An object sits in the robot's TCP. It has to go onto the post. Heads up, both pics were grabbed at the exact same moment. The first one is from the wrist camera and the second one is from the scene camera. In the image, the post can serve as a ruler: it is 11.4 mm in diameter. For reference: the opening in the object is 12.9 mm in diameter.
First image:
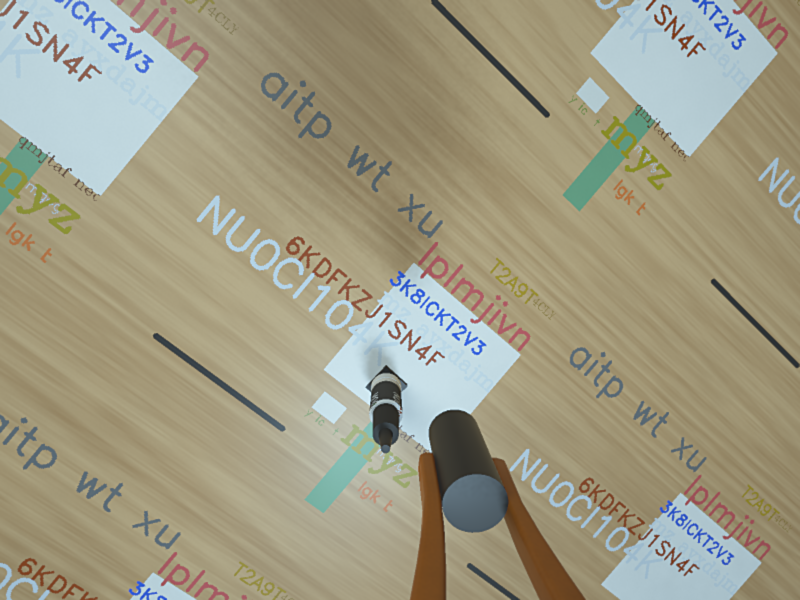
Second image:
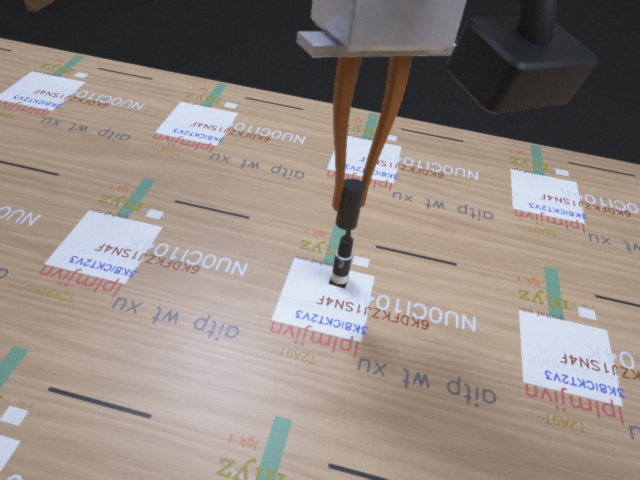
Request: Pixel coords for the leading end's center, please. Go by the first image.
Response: (453, 432)
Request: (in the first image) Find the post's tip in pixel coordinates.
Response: (385, 449)
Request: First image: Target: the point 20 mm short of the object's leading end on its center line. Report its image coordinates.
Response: (465, 472)
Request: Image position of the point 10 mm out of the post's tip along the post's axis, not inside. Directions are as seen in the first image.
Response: (385, 465)
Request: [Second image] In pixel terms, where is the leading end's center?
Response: (346, 223)
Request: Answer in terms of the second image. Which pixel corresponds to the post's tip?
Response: (349, 229)
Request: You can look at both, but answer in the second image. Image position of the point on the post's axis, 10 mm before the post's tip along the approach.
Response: (351, 218)
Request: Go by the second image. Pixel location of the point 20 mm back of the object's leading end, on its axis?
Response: (350, 200)
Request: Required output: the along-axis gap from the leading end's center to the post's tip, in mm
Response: 26.2 mm
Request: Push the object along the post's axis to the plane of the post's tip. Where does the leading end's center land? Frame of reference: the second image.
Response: (340, 252)
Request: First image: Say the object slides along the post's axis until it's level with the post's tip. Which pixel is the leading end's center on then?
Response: (443, 393)
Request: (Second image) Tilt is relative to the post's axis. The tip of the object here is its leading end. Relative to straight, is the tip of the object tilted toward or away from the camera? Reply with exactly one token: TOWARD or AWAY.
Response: AWAY
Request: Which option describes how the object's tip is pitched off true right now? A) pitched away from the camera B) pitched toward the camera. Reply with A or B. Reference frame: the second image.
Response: A
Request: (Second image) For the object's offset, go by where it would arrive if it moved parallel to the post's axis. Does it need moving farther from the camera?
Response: Yes.
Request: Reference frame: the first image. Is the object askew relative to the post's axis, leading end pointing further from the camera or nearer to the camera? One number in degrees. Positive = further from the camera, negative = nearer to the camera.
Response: 1
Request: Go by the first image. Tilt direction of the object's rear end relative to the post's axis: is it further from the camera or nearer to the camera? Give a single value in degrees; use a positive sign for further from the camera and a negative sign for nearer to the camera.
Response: -1
